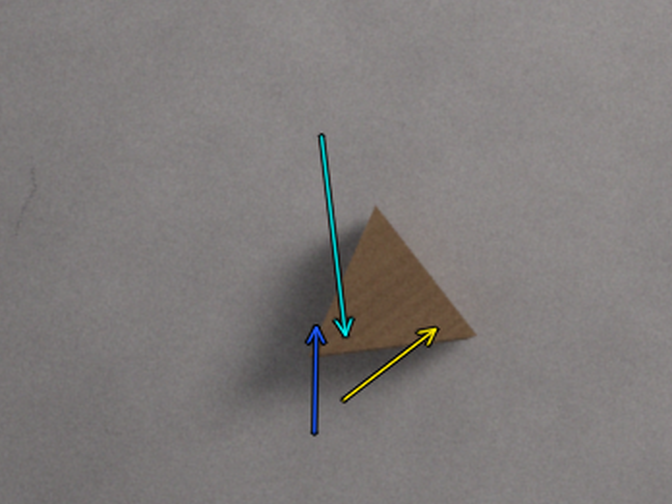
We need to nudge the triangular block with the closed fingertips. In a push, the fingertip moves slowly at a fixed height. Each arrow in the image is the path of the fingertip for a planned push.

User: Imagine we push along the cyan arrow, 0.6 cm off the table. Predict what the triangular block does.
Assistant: It slides, and turns counterclockwise by about 15° (seen from above).
